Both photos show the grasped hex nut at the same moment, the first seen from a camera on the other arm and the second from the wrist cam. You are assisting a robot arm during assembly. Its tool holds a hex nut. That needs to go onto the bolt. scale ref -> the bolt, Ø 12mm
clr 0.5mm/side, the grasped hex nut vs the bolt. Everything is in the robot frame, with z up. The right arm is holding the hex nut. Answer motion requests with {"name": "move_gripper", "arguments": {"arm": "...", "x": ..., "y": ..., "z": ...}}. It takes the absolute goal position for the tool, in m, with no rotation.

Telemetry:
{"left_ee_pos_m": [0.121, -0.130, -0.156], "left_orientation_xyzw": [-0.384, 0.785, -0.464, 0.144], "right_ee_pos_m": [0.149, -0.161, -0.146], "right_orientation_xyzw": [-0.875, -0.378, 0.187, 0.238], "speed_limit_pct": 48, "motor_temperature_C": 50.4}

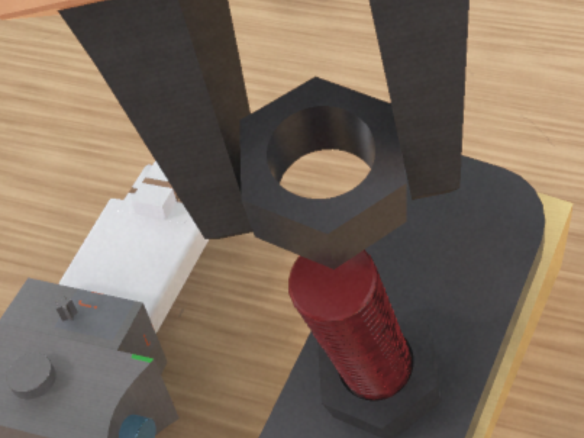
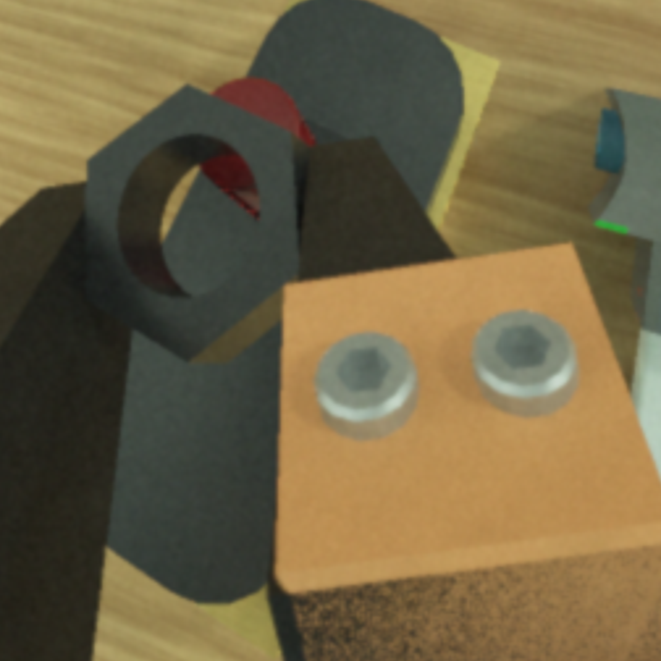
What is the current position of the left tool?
[0.121, -0.130, -0.156]
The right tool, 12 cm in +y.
{"name": "move_gripper", "arguments": {"arm": "right", "x": 0.149, "y": -0.041, "z": -0.146}}
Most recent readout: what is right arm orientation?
[-0.875, -0.378, 0.187, 0.238]
